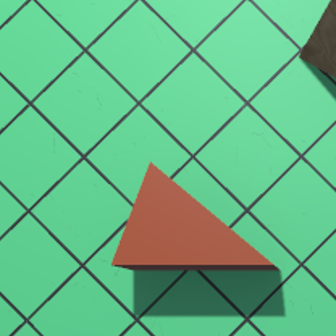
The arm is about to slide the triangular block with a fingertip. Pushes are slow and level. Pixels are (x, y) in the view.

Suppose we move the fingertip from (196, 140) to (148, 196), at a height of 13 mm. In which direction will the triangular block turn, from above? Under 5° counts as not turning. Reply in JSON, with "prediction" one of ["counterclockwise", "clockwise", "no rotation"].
{"prediction": "counterclockwise"}
